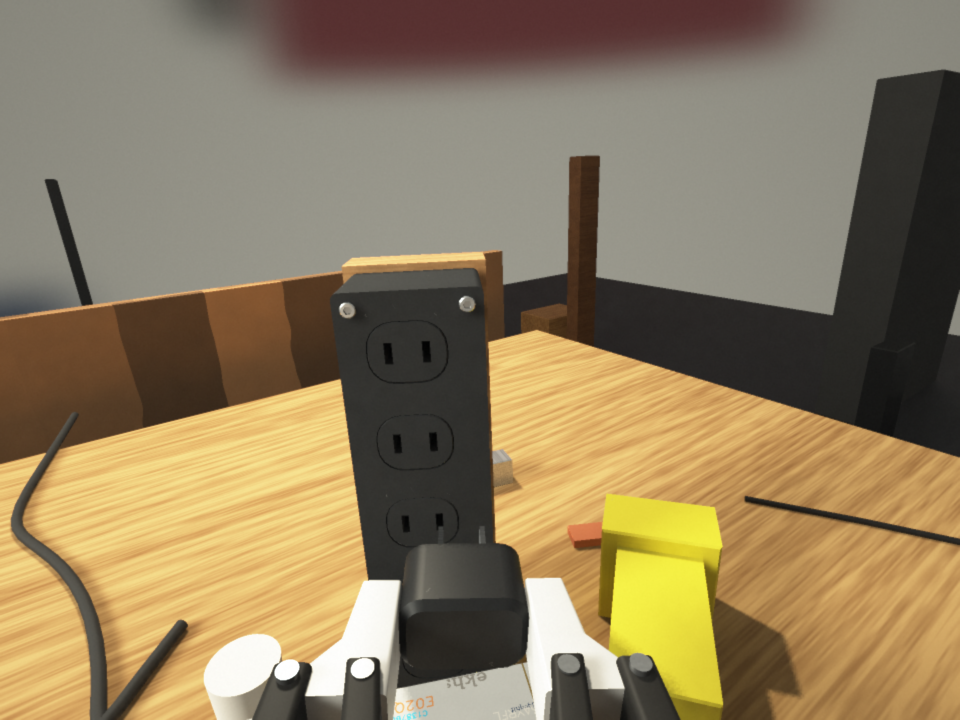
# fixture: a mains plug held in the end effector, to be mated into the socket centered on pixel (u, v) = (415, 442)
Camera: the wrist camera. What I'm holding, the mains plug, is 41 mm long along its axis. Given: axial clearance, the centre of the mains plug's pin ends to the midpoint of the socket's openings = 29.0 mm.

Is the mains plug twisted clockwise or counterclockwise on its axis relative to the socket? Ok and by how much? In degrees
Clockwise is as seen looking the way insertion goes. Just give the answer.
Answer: clockwise, 4°

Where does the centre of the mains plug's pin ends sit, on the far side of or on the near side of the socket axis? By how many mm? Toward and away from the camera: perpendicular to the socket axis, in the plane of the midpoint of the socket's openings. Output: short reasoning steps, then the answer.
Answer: Leading end at [461, 533], socket at [415, 442]
Gap along the axis ≈ 29.0 mm
Pushed straight in, it lands at [460, 483]
Its miss has a component of 39.0 px to the far side
Scale that way ≈ 2.45 px/mm
Offset = 39.0 / 2.45 = 15.9 mm
Final answer: far side, 15.9 mm

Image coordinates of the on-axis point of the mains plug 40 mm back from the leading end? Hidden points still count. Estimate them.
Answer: [464, 638]

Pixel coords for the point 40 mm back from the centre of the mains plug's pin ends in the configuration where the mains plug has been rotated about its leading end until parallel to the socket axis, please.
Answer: [464, 638]
